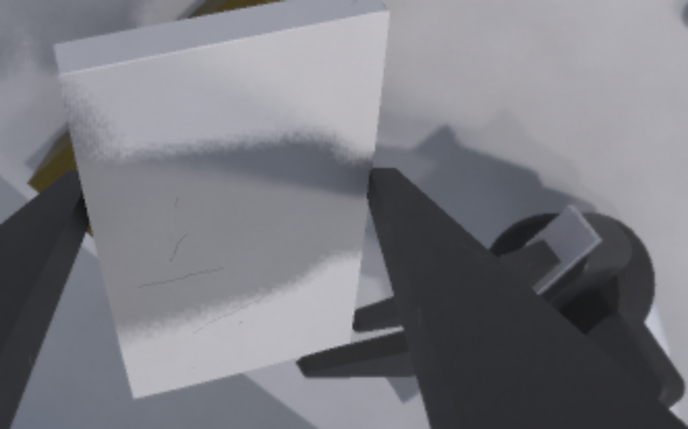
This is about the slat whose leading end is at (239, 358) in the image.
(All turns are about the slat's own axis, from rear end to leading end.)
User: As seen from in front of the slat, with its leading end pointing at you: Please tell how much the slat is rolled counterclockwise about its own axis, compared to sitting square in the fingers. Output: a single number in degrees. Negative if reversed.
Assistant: -17

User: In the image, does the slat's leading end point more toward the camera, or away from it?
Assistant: Away
